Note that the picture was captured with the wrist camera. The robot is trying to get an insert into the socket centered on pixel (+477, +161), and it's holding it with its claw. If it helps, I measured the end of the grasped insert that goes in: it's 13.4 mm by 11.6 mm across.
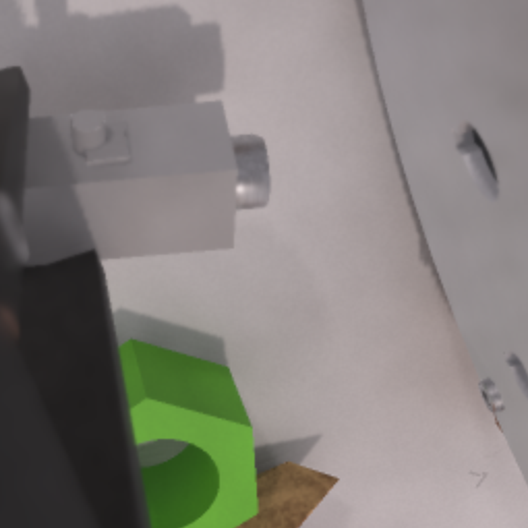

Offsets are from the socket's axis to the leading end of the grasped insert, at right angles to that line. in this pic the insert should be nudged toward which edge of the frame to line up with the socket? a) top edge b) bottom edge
b
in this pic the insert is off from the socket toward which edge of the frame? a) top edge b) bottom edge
a
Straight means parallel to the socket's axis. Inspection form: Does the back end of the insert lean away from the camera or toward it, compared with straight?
The back end leans 4.4° toward the camera.
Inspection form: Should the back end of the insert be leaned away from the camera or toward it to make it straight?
The back end should be leaned 4.4° away from the camera.
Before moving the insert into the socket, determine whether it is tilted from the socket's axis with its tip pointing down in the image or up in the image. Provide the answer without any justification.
down
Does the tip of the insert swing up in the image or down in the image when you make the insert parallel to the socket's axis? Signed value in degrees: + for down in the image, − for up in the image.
-16.1
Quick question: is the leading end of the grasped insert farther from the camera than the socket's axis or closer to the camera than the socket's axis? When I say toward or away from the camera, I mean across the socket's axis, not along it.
farther
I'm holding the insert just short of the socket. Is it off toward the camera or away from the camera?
It's off away from the camera.
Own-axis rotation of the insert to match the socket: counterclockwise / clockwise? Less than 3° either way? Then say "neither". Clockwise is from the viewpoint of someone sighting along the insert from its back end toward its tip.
counterclockwise
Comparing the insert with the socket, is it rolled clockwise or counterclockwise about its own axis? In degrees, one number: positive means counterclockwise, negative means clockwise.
-16.2
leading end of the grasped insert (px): (263,171)
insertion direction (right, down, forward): [0.93, -0.36, -0.12]
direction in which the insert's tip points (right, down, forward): [1.00, -0.08, -0.05]
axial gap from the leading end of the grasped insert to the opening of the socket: 25.8 mm
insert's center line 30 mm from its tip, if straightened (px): (88,239)
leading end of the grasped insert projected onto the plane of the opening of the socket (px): (419,110)
